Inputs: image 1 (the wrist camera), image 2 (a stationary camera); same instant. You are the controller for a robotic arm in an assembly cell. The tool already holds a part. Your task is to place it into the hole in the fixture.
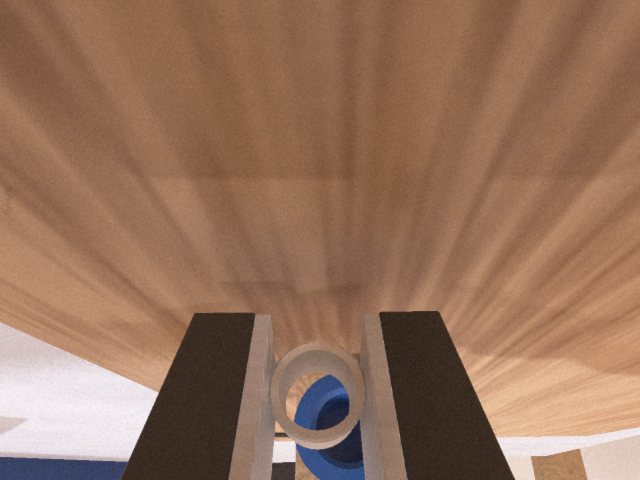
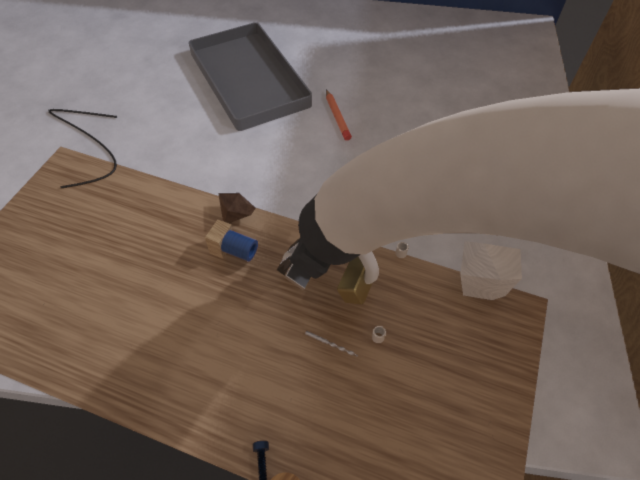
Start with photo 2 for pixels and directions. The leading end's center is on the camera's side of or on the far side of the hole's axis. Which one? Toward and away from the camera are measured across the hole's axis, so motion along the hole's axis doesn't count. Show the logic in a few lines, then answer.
Leading end at (284,257), hole at (252,250)
Gap along the axis ≈ 37.3 mm
Pushed straight in, it lands at (255,246)
Its miss has a component of 1.0 px away from the camera
Scale that way ≈ 0.29 px/mm
Offset = 1.0 / 0.29 = 3.4 mm
Final answer: far side

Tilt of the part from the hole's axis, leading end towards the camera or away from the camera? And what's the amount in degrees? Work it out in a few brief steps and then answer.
If it were straight, the part would be seen about 74° from end-on
It's seen about 74° from end-on
Its tail end leans 74 - 74 = 0°
Final answer: 0°
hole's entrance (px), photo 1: (348,426)
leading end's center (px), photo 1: (317,404)
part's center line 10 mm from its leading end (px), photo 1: (317,394)
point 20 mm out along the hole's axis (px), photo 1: (354,416)
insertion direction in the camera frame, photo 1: [-0.02, 0.46, 0.89]
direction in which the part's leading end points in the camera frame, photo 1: [-0.02, 0.46, 0.89]
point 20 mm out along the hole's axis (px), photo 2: (268,256)
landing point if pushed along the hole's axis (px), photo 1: (317,427)

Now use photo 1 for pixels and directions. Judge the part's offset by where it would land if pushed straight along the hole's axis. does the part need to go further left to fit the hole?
no
